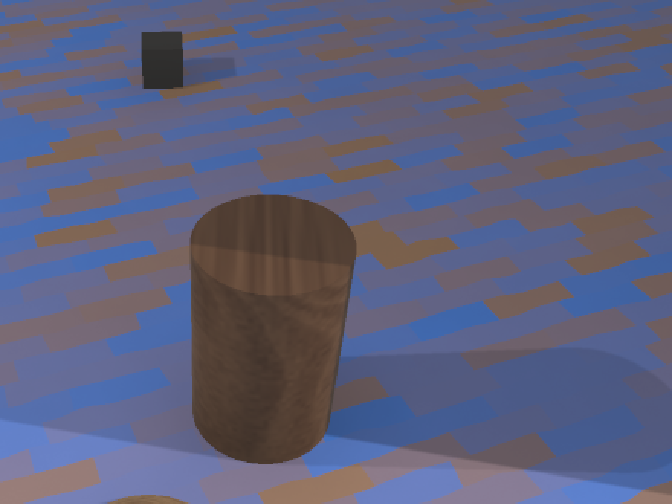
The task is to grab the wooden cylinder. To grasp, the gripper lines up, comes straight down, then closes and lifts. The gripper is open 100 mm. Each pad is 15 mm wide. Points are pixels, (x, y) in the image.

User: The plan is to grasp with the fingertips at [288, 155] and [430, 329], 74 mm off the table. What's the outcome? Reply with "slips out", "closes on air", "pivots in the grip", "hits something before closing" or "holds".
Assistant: slips out
